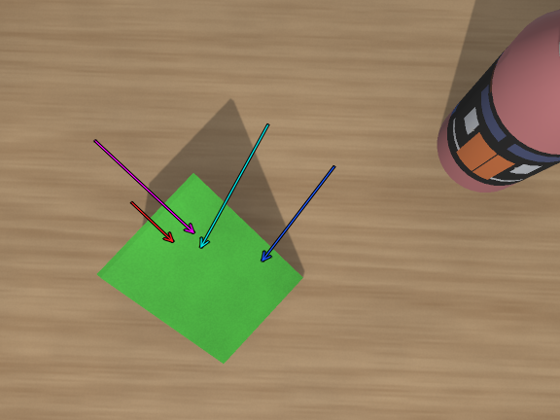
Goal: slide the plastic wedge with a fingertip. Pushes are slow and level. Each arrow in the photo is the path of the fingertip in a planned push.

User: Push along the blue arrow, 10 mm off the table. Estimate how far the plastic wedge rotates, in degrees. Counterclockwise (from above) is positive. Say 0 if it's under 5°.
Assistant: -18
